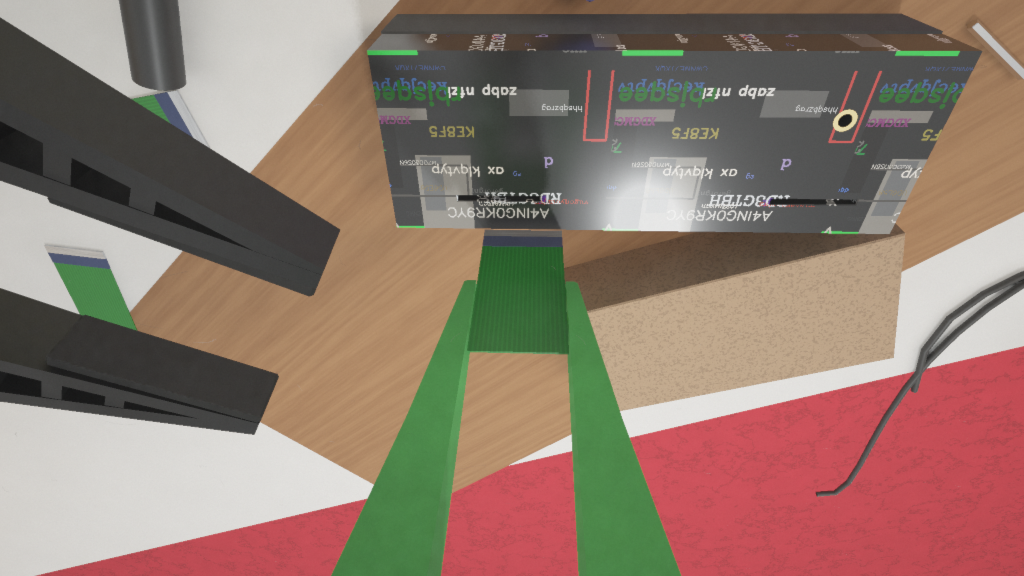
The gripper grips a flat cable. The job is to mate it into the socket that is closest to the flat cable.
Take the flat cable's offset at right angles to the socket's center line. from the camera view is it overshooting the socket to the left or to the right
to the right
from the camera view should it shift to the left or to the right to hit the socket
to the left
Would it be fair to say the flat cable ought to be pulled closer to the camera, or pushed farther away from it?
pulled
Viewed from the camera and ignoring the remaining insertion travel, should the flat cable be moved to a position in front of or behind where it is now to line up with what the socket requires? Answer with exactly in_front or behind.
in_front
